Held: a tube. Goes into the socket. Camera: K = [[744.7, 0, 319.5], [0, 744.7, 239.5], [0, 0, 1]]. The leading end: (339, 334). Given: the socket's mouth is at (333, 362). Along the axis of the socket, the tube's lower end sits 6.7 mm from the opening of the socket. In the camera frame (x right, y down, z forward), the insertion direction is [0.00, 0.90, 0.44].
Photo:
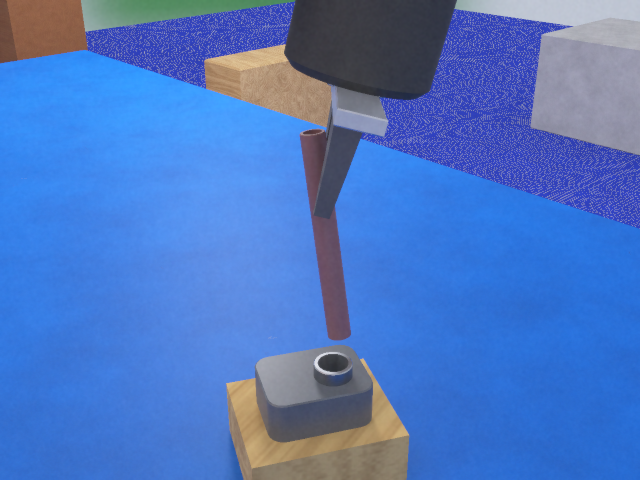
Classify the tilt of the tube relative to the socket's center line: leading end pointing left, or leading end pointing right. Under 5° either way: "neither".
Right
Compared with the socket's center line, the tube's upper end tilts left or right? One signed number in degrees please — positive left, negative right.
7.1
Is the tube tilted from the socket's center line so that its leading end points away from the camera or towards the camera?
Towards
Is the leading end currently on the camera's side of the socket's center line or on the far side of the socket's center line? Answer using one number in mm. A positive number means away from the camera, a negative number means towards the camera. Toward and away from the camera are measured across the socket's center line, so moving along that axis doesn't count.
13.0
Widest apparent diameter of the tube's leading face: 23 px
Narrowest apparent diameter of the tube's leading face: 12 px
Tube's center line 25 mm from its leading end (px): (333, 286)
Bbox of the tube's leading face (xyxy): [327, 328, 351, 340]
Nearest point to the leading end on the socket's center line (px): (333, 350)
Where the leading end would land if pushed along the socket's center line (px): (339, 346)
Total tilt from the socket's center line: 8.0°
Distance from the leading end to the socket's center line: 13.3 mm
